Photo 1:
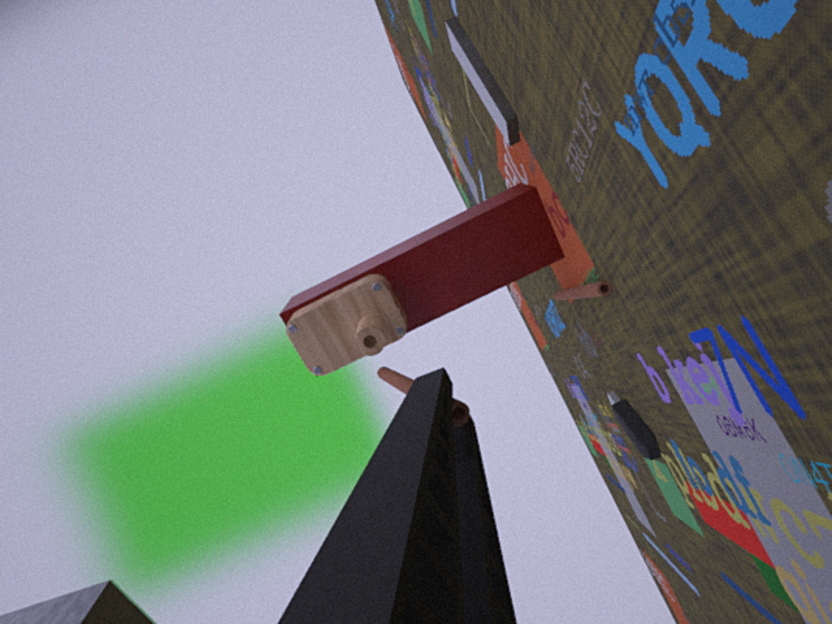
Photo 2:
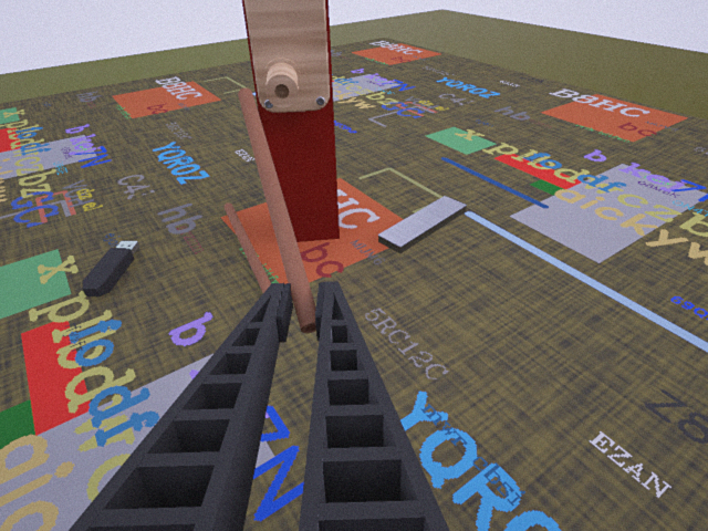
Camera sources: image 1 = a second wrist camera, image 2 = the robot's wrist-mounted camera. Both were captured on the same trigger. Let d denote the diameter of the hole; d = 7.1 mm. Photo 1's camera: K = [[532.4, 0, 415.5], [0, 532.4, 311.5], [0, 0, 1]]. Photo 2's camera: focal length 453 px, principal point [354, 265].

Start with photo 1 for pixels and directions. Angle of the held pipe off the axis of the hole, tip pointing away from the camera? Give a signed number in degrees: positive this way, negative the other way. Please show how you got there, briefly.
Tip at [383, 372]
50 mm back along its center line: [402, 383]
If it were straight, that would be at [380, 418]
The difference has a component of 33.6 px towards the camera
At about 2.1 px/mm, that's 33.6 / 2.1 = 16.0 mm
Its back end leans asin(16.0 / 50) = 19° that way, so its tip points away from the camera
Answer: 19

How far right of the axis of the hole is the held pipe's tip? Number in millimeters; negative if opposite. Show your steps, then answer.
Tip at [383, 372], hole at [369, 341]
Gap along the axis ≈ 4.2 mm
Pushed straight in, it lands at [383, 369]
Its miss has a component of 16.9 px right
Scale that way ≈ 1.89 px/mm
Offset = 16.9 / 1.89 = 8.9 mm
Answer: 8.9

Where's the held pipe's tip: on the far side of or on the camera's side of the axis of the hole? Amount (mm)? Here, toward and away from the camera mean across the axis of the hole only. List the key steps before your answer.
Photo 1: tip at [383, 372], hole at [369, 341]
Photo 2: tip at [245, 94], hole at [281, 91]
Let g be the gap along the axis, d the offset away from photo 1's camera, and s the offset to the right in photo 1
s ≈ 8.9 mm
In photo 1 it looks 15.1 mm out along the axis: 0.34 g + 0.94 d - 0.04 s = 15.1
In photo 2 it looks 3.0 mm out along the axis: 0.28 g - 0.4 d + 0.88 s = 3.0
Solving: g = 4.1 mm, d = 15.0 mm
Answer: 15.0 mm to the far side

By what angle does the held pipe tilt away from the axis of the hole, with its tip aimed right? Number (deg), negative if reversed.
-9
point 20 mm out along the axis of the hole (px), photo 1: [367, 355]
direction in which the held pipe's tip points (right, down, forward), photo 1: [-0.22, 0.02, 0.97]
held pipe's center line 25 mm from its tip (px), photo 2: [254, 126]
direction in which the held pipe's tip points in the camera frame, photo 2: [-0.29, -0.79, 0.54]
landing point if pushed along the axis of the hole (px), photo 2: [246, 91]
